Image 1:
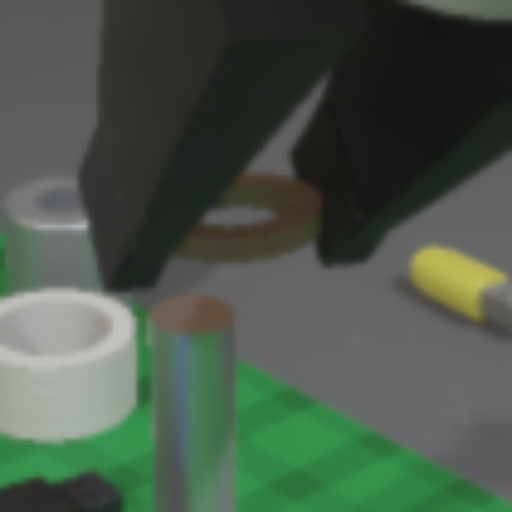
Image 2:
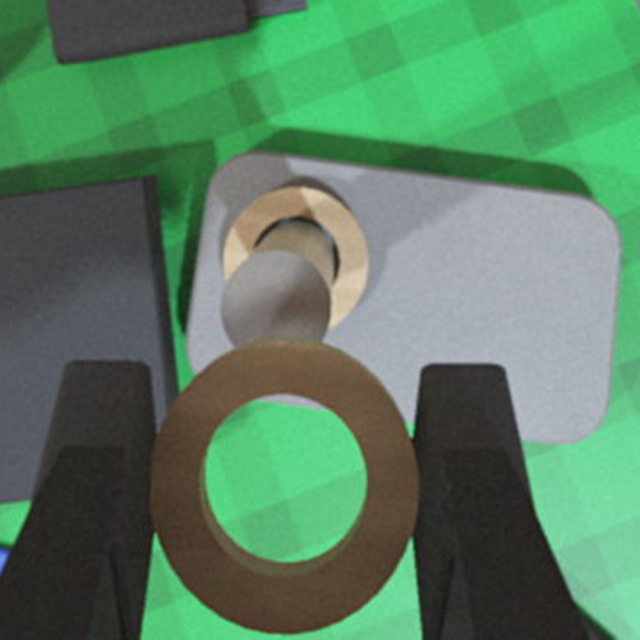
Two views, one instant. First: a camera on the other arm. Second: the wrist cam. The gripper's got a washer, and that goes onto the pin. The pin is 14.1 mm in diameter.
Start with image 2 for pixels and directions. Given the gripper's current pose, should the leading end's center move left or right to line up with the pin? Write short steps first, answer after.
Leading end at (285,473), pin at (276,308)
Gap along the axis ≈ 20.7 mm
Pushed straight on, it lands at (294,419)
Its miss has a component of 19.1 px right
Scale that way ≈ 8.01 px/mm
Offset = 19.1 / 8.01 = 2.4 mm
Answer: Left
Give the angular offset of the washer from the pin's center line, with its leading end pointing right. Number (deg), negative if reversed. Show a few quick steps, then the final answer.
Leading end at (285,473)
10 mm back along its center line: (277,502)
If it were straight, that would be at (280,507)
The difference has a component of 2.9 px left
At about 10.83 px/mm, that's 2.9 / 10.83 = 0.3 mm
Its back end leans asin(0.3 / 10) = 2° that way, so its leading end points right
Answer: 2
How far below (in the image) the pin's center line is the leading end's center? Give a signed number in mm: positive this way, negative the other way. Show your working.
Leading end at (285,473), pin at (276,308)
Gap along the axis ≈ 20.7 mm
Pushed straight on, it lands at (294,419)
Its miss has a component of 111.6 px down in the image
Scale that way ≈ 8.43 px/mm
Offset = 111.6 / 8.43 = 13.2 mm
Answer: 13.2
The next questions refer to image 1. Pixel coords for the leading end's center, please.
(234,228)
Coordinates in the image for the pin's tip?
(192,314)
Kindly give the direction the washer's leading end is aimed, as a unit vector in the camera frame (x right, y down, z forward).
[0.05, 0.92, 0.40]
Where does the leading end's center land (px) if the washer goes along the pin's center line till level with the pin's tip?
(235,348)
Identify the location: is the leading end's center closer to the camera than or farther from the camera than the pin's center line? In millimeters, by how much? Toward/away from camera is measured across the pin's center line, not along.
Closer, 11.6 mm
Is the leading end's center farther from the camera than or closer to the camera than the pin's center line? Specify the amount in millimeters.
Closer, 11.6 mm
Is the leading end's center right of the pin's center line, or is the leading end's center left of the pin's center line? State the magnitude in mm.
Right, 6.8 mm
